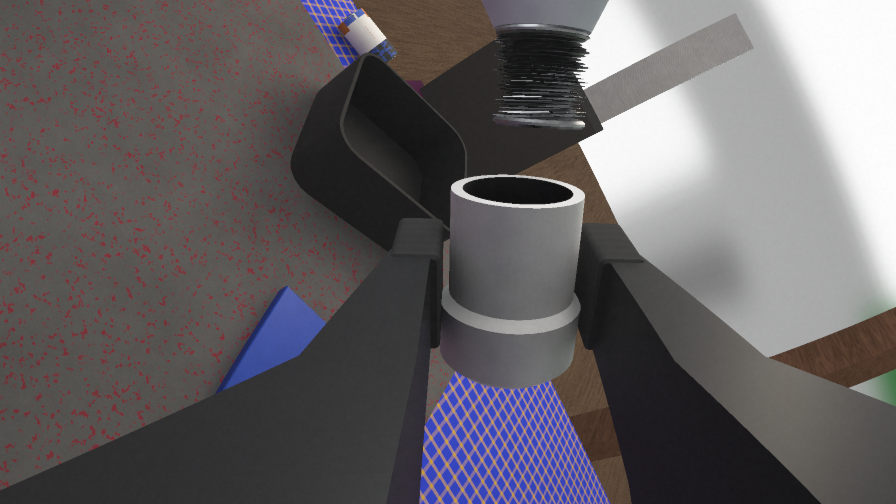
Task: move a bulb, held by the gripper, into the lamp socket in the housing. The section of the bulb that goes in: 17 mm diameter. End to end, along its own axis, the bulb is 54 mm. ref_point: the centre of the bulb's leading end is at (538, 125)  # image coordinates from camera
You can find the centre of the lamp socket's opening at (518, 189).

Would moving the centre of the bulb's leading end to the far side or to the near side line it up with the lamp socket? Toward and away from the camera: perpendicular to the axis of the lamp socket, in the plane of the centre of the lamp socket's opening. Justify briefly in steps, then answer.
Leading end at (538, 125), lamp socket at (518, 189)
Gap along the axis ≈ 9.5 mm
Pushed straight in, it lands at (535, 177)
Its miss has a component of 13.2 px to the far side
Scale that way ≈ 1.31 px/mm
Offset = 13.2 / 1.31 = 10.1 mm
Answer: near side
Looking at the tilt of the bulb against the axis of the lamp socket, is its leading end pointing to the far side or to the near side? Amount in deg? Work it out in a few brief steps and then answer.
If it were straight, the bulb would be seen about 84° from end-on
It's seen about 87° from end-on
Its back end leans 87 - 84 = 3° to the far side, so its leading end points to the near side
Answer: near side, 3°
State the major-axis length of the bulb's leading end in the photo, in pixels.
87 px
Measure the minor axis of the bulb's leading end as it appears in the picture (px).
5 px
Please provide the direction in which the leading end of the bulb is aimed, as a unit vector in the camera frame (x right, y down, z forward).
[-0.02, 0.95, 0.33]
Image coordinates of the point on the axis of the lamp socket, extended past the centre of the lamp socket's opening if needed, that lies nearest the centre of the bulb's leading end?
(521, 131)
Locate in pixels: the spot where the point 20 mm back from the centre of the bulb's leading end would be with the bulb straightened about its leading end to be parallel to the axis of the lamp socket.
(543, 13)
